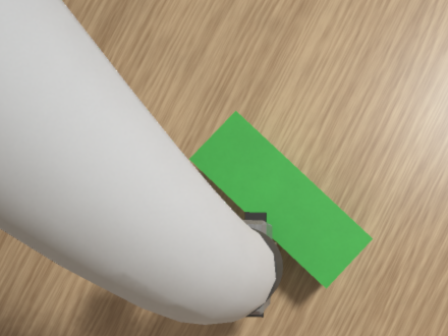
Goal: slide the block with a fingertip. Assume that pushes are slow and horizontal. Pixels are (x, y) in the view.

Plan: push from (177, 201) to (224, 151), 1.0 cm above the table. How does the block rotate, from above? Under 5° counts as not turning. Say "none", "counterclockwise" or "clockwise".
clockwise
